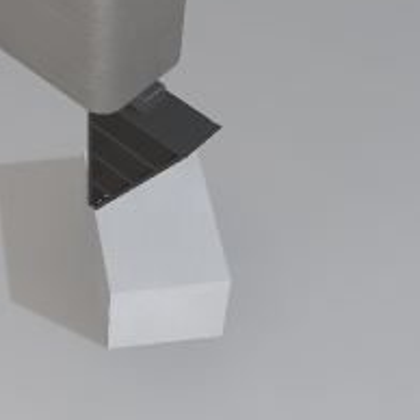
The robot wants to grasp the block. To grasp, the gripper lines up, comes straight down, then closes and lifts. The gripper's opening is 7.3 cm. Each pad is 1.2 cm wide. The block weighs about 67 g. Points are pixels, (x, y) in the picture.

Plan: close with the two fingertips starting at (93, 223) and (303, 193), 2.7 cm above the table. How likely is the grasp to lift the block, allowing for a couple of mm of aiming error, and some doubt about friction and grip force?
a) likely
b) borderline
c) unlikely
b
